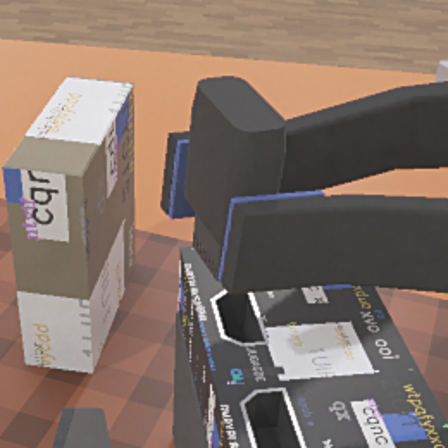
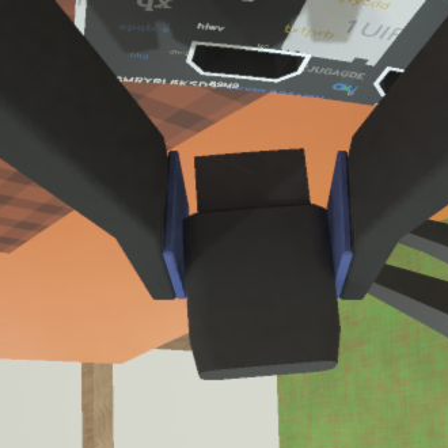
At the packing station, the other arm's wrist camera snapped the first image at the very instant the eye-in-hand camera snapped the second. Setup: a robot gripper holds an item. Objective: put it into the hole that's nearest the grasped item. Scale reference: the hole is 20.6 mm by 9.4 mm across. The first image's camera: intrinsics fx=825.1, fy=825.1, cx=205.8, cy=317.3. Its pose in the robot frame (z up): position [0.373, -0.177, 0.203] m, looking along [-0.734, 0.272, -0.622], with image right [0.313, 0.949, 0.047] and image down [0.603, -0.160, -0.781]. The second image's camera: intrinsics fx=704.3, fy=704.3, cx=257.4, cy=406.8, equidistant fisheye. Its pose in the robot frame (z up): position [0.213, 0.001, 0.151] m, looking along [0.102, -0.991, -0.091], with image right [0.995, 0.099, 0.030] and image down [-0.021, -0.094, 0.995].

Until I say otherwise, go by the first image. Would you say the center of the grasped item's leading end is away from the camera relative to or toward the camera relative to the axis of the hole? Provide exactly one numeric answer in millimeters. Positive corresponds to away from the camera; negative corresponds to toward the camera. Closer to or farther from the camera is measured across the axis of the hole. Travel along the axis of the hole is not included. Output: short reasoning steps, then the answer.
The first image: tip at (221, 260), hole at (238, 316)
The second image: tip at (249, 161), hole at (246, 62)
Let g be the gap along the axis, d the offset away from the first image's camera, and s the offset to the right in the first image
s ≈ -5.2 mm
In the first image it looks 12.8 mm out along the axis: 0.79 g + 0.62 d + 0.01 s = 12.8
In the second image it looks 18.7 mm out along the axis: 0.84 g - 0.26 d - 0.48 s = 18.7
Solving: g = 18.4 mm, d = -2.8 mm
Answer: -2.8
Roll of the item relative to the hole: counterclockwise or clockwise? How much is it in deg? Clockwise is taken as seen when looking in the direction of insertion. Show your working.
Across its tip, its midline runs from (203, 263) to (238, 256)
Matched to the hole, that would run from (202, 260) to (239, 259)
So it's rolled about 14° counterclockwise
Answer: Counterclockwise, 14°
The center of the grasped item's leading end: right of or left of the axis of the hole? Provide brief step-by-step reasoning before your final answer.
Tip at (221, 260), hole at (238, 316)
Gap along the axis ≈ 18.5 mm
Pushed straight in, it lands at (216, 321)
Its miss has a component of 20.9 px left
Scale that way ≈ 4.03 px/mm
Offset = 20.9 / 4.03 = 5.2 mm
Answer: Left
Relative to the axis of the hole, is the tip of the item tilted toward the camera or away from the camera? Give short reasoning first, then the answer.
If it were straight, the item would be seen about 56° from end-on
It's seen about 53° from end-on
Its tail end leans 56 - 53 = 3° toward the camera, so its tip points away from the camera
Answer: Away
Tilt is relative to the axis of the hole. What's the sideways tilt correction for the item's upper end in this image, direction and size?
Left, 2°
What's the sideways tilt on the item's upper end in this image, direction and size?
Right, 2°
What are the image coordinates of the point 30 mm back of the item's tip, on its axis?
(235, 145)
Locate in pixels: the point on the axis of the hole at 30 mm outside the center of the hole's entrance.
(247, 213)
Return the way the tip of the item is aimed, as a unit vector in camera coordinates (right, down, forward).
[-0.09, 0.75, 0.65]
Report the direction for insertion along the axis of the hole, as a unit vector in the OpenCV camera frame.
[-0.05, 0.78, 0.62]
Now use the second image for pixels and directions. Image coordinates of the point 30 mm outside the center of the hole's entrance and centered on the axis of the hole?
(250, 206)
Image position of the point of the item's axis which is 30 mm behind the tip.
(263, 315)
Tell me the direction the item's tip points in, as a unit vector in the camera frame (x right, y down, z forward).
[-0.08, -0.99, 0.11]
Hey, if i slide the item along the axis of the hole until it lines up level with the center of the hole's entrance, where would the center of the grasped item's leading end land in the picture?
(246, 78)
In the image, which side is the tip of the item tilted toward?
Left
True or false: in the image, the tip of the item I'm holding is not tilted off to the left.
False
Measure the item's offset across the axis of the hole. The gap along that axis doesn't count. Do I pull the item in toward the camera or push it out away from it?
Pull it in toward the camera, 5.9 mm.
